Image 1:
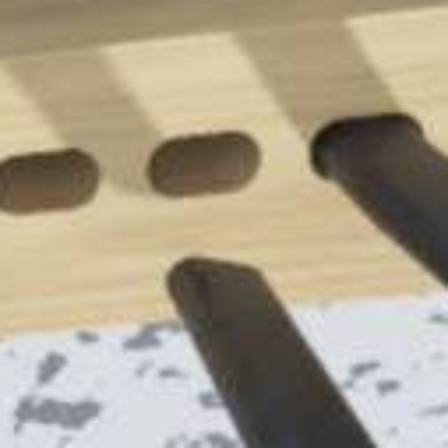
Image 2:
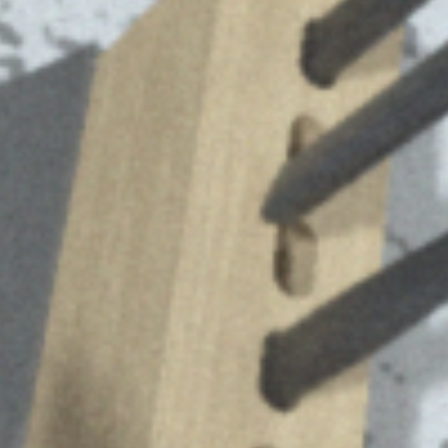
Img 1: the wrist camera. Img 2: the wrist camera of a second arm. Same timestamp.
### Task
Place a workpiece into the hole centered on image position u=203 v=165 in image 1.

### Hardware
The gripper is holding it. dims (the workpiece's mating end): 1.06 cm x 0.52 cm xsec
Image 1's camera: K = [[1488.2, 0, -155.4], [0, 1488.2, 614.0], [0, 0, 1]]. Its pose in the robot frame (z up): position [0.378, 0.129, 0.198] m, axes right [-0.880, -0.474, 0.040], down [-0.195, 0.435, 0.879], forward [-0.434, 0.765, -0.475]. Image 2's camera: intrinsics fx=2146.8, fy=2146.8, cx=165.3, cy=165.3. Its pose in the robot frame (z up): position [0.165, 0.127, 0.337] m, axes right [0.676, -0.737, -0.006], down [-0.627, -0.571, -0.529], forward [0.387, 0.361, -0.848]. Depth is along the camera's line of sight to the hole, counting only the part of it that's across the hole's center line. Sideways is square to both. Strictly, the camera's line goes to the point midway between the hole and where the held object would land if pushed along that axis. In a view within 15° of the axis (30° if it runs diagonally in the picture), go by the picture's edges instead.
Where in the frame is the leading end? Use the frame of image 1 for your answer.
[208, 271]
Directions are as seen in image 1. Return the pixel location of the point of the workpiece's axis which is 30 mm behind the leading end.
[271, 381]
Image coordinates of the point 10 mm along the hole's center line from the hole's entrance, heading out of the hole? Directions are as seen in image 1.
[221, 191]
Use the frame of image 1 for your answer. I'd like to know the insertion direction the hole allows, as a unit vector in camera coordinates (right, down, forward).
[0.02, -0.53, 0.85]
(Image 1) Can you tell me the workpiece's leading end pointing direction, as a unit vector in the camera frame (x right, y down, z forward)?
[0.02, -0.53, 0.85]
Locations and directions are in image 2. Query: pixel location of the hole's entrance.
[295, 258]
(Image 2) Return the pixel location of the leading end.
[273, 205]
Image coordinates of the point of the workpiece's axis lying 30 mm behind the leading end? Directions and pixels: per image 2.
[402, 111]
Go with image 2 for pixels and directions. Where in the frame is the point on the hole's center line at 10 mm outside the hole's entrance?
[335, 230]
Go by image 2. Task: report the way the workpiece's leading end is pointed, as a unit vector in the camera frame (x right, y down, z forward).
[-0.49, 0.40, 0.78]
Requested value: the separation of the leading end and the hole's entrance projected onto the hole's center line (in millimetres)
8.4 mm
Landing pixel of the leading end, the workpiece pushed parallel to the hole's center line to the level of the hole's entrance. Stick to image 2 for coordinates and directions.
[240, 229]
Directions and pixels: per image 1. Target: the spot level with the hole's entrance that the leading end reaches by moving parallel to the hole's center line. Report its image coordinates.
[194, 246]
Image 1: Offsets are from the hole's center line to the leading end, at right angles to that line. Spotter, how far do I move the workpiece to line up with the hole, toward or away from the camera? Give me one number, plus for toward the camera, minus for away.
+7.4 mm
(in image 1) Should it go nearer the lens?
Yes
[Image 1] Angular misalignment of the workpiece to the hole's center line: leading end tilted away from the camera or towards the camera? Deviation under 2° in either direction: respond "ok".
ok
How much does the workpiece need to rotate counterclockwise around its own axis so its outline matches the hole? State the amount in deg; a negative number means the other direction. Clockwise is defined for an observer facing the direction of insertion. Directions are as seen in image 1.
15
